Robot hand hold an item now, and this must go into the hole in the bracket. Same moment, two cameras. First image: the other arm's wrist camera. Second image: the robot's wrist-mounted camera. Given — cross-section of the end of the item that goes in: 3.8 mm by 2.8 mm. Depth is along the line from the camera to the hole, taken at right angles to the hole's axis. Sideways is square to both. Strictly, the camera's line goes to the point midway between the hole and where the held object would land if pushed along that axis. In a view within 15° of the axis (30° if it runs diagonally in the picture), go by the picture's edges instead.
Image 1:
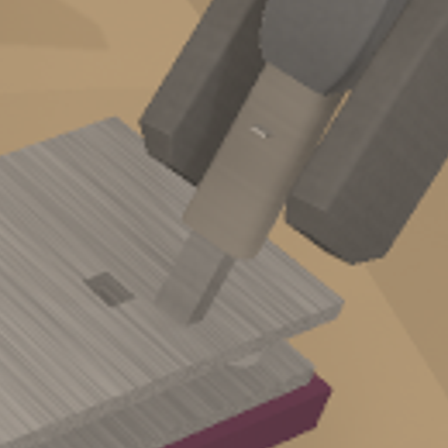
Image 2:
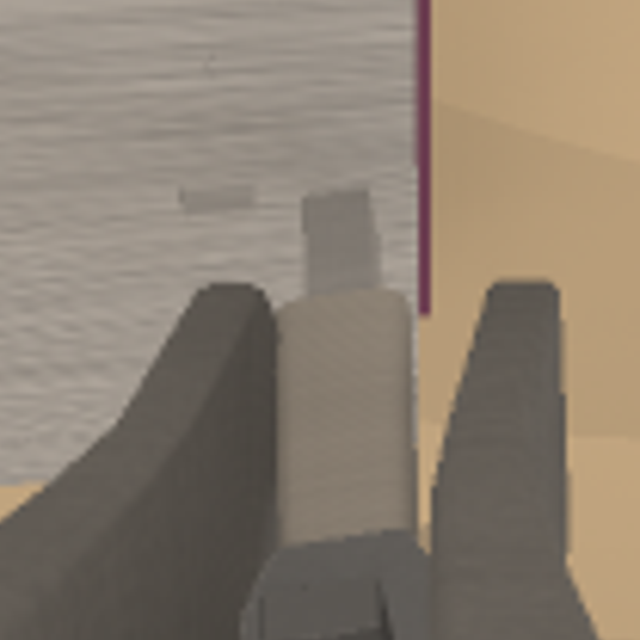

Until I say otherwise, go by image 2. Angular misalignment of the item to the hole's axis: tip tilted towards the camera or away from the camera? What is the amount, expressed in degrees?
away, 15°
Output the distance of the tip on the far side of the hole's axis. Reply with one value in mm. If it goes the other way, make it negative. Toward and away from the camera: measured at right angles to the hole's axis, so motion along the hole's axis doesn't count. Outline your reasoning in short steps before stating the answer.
Image 2: tip at [339, 207], hole at [219, 200]
Image 1: tip at [177, 312], hole at [108, 289]
Let g be the gap along the axis, d the offset away from image 2's camera, and s the offset to the right in image 2
s ≈ 6.8 mm
In image 2 it looks 0.7 mm out along the axis: 0.86 g + 0.52 d - 0.01 s = 0.7
In image 1 it looks -0.2 mm out along the axis: 0.78 g - 0.49 d - 0.39 s = -0.2
Solving: g = 2.0 mm, d = -1.8 mm
So: -1.8
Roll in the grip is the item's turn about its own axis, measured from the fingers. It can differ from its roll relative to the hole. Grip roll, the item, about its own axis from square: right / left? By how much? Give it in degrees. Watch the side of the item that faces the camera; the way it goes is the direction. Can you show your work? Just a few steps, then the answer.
Across its tip, its midline runs from [306, 212] to [372, 202]
Square in the fingers, that would run from [306, 211] to [372, 203]
So it's rolled about 2° left
So: left, 2°
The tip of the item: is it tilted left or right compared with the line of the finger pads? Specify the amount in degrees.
left, 9°
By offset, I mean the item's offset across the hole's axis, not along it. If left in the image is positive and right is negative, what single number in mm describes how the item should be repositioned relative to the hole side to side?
+6.8 mm
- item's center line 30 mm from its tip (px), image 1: [332, 28]
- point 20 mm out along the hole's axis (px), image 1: [165, 120]
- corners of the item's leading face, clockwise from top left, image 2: [302, 195], [368, 185], [376, 219], [310, 229]
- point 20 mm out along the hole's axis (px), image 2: [226, 525]
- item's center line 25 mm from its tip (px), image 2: [350, 563]
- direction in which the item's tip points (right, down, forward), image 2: [-0.16, -0.62, 0.77]
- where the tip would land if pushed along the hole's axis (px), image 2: [337, 177]
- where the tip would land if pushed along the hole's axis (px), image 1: [171, 328]
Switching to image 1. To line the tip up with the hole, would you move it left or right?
left
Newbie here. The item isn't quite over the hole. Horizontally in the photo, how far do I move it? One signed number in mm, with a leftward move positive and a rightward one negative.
+6.4 mm
